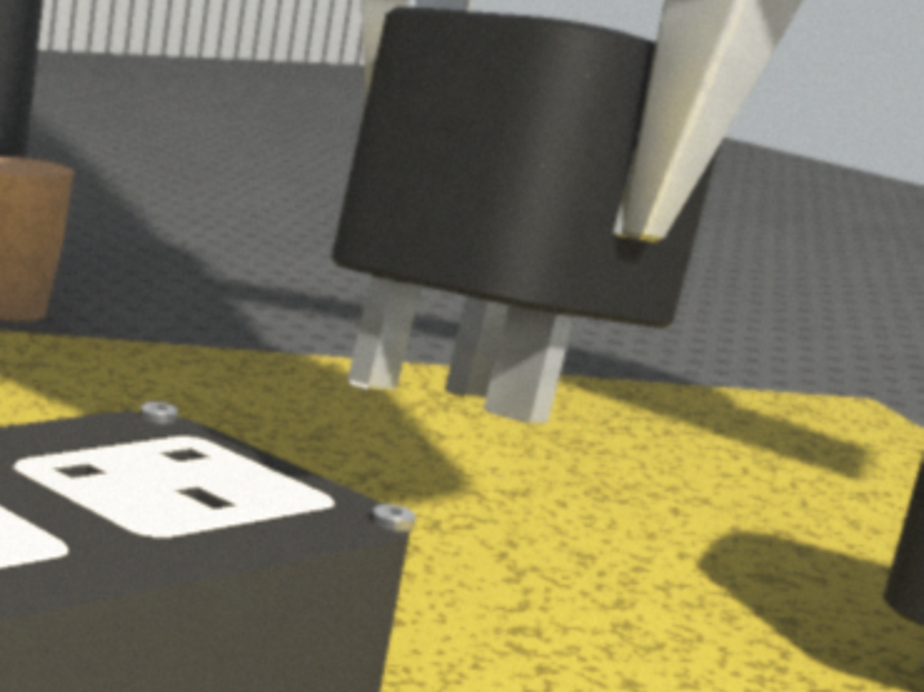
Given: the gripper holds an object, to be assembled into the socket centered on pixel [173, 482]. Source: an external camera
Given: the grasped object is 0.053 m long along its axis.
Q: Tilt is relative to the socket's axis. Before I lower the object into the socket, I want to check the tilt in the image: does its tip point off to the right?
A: No
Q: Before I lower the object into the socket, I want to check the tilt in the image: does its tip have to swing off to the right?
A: Yes
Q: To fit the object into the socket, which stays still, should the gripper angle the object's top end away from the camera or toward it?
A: Angle the top end 9 degrees toward the camera.
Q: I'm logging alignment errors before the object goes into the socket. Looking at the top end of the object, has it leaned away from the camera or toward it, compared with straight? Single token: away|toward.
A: away
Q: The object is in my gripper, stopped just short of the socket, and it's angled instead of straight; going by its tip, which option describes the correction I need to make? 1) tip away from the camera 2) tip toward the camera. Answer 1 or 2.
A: 1
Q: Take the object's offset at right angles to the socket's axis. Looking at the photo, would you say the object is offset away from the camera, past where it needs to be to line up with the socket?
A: No
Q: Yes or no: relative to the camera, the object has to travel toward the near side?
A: No
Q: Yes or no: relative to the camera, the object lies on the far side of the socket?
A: No
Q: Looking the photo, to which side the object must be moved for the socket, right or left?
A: Left
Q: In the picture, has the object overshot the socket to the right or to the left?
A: It has overshot to the right.
